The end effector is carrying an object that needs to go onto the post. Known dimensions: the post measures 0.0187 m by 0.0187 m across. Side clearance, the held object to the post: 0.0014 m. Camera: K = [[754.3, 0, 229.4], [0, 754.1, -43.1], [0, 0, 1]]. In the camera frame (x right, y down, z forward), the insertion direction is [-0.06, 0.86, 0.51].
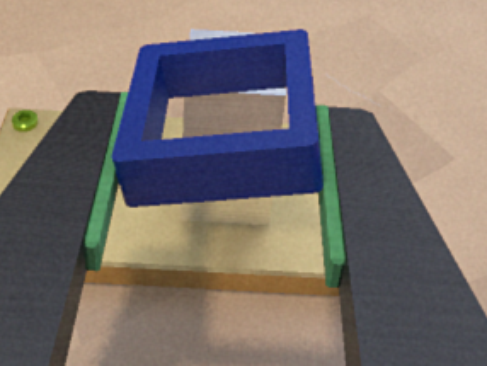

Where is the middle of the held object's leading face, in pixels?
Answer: (226, 134)
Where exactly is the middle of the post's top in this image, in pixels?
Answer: (235, 60)
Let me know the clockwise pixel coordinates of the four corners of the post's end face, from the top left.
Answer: (190, 29), (281, 34), (286, 95), (184, 89)
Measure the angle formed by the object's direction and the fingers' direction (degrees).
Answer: 92°
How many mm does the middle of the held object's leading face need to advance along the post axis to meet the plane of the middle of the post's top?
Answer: 5.0 mm
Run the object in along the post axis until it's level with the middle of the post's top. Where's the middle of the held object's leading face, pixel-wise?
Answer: (225, 156)
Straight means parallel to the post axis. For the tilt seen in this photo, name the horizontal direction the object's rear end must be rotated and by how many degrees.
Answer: Right, 12°
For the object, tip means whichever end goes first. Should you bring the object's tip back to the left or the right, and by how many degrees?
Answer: The left, 12°
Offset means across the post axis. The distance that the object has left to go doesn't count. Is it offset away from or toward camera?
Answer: Toward
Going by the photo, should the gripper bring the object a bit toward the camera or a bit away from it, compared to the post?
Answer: A bit away from the camera, 25.4 mm.
